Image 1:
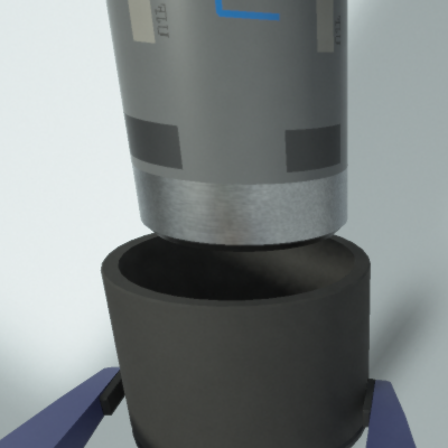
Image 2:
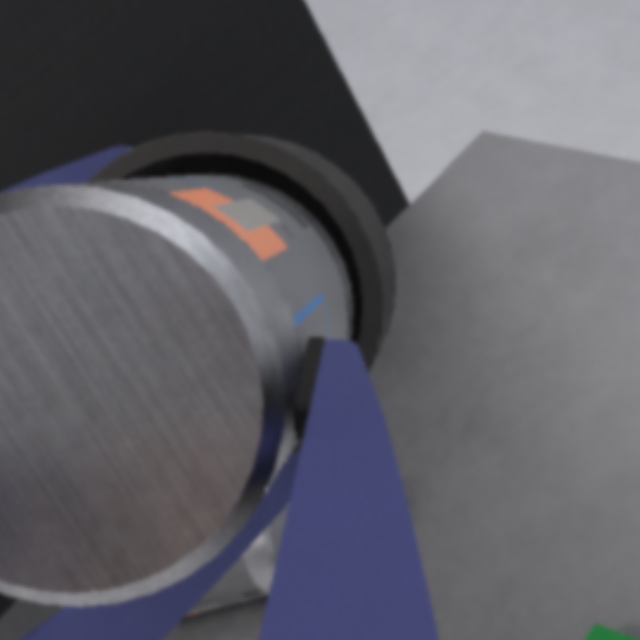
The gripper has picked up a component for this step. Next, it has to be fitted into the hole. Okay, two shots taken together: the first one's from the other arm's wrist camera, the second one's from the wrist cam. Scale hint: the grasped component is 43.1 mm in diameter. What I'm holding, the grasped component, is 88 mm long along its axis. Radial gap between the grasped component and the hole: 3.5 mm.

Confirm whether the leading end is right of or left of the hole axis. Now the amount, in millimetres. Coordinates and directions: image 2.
right, 2.6 mm
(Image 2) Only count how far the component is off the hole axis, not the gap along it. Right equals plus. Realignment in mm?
-2.6 mm
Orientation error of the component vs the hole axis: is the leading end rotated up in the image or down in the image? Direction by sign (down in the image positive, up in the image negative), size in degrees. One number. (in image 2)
0
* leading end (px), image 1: x=248, y=223
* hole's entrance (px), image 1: x=241, y=257
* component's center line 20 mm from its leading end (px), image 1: x=240, y=125
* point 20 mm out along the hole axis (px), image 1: x=233, y=163
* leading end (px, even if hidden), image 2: x=219, y=309
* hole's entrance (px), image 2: x=211, y=304
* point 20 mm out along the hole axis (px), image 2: x=187, y=318
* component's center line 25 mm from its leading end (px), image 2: x=189, y=327
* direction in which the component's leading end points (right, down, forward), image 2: [-0.04, -0.14, 0.99]
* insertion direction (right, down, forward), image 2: [-0.03, -0.14, 0.99]
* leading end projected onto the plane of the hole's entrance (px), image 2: x=227, y=304
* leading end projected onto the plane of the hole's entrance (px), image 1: x=250, y=255
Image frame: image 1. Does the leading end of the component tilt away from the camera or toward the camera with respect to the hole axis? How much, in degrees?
0°
